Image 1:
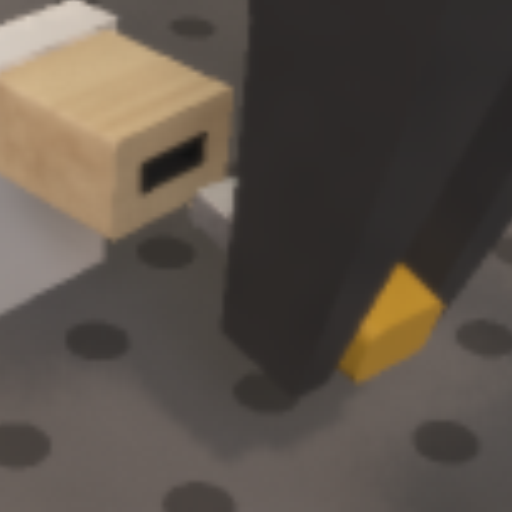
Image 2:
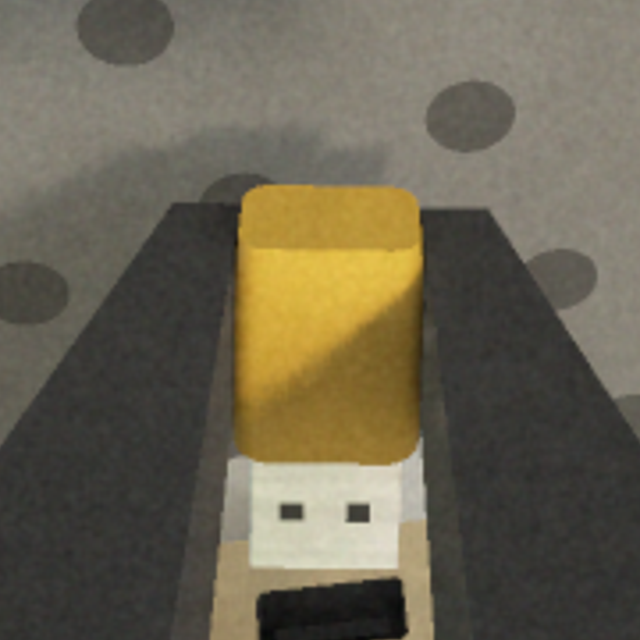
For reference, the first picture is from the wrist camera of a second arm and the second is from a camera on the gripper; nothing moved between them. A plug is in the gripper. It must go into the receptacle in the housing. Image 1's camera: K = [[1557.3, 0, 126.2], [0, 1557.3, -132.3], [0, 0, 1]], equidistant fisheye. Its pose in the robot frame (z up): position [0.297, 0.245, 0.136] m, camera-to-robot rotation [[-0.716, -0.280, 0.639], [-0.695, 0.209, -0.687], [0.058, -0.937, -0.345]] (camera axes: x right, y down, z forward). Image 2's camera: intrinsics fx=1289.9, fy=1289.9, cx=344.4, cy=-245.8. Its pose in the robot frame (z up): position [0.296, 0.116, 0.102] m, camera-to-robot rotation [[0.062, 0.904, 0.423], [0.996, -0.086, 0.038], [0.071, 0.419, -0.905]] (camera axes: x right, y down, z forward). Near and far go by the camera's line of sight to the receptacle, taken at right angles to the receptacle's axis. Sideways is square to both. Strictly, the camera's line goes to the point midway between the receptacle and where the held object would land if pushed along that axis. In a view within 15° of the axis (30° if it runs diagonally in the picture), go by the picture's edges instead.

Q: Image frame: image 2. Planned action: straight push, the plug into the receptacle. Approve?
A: No. Swing the plug's rear end 6° to the left and 11° nearer to the camera, pivoting on its leading end. Turn it 4° anticlockwise, as seen from its rear end. Then slide it straight in.
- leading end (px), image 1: [225, 190]
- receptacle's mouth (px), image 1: [173, 163]
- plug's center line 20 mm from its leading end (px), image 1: [335, 287]
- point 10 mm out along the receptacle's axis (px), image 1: [232, 194]
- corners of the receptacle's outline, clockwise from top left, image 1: [140, 162], [207, 129], [204, 163], [138, 197]
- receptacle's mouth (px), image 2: [331, 615]
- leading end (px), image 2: [324, 547]
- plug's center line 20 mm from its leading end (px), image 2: [328, 338]
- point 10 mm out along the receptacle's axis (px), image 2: [322, 539]
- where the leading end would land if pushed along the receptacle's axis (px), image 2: [332, 614]
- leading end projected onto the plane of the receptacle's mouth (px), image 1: [172, 163]
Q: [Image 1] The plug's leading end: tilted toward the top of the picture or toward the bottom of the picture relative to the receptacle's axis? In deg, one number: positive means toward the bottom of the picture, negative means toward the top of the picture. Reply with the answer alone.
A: -12
